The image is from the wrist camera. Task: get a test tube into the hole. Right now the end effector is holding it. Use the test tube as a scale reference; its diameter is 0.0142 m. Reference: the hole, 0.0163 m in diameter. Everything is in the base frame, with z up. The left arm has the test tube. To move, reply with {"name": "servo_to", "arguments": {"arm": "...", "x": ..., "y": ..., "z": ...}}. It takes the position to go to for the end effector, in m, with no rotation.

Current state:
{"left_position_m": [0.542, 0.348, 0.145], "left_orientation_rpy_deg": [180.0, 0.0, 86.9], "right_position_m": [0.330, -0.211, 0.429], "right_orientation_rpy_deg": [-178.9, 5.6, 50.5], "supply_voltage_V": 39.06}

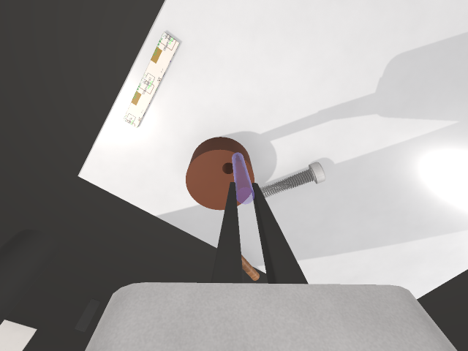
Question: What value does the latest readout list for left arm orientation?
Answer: [180.0, 0.0, 86.9]
